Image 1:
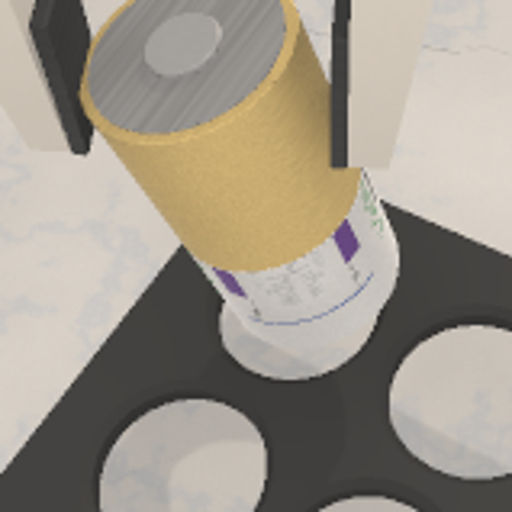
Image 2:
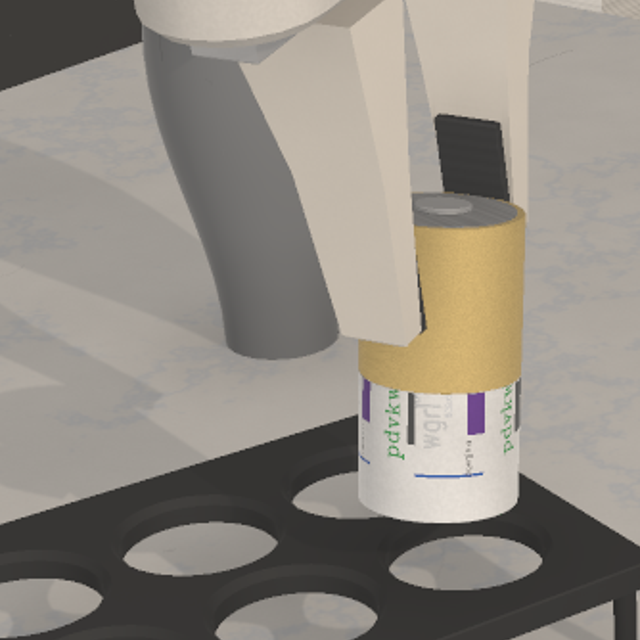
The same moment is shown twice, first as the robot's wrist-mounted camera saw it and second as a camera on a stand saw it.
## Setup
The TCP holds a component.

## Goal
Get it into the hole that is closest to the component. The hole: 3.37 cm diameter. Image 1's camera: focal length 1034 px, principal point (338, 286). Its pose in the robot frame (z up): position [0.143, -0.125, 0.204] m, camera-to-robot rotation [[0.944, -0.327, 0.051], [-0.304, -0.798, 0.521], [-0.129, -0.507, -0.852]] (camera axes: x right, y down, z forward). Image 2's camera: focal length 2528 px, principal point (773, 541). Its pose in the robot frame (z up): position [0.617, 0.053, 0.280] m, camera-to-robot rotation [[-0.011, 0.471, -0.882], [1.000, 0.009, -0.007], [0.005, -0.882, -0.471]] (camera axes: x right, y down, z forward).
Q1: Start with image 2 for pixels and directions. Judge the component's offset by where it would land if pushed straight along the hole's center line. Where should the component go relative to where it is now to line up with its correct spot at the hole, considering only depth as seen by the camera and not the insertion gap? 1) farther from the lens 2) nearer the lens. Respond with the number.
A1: 1
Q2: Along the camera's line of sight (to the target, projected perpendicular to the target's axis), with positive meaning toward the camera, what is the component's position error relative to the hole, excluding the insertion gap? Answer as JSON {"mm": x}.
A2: {"mm": 4.2}
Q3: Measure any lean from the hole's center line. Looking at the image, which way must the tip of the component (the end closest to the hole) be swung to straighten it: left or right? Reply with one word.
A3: right
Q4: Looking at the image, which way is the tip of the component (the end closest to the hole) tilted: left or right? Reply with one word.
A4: left
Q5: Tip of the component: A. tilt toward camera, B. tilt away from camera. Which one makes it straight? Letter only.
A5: B
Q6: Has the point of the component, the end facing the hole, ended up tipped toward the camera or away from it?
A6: Toward the camera
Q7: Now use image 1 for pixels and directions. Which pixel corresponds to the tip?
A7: (314, 271)
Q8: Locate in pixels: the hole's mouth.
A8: (295, 300)
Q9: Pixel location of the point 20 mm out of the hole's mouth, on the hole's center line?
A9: (277, 246)
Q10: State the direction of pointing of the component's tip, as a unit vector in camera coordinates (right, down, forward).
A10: [0.28, 0.50, 0.82]
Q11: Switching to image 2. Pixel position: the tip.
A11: (438, 497)
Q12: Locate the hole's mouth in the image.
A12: (465, 547)
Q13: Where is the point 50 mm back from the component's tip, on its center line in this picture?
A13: (442, 263)
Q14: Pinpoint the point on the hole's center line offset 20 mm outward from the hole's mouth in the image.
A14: (460, 463)
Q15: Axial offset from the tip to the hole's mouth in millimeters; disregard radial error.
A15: 14.4 mm
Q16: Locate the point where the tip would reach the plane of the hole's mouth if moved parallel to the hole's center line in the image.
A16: (442, 558)
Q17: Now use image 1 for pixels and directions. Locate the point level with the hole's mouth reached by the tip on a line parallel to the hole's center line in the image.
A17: (324, 309)
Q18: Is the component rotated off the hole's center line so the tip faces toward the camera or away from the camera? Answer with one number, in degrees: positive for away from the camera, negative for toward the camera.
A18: -2.9
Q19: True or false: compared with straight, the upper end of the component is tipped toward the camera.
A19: False
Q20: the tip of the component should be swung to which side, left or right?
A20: left
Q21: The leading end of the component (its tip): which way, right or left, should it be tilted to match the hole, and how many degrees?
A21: Left, 8.2°
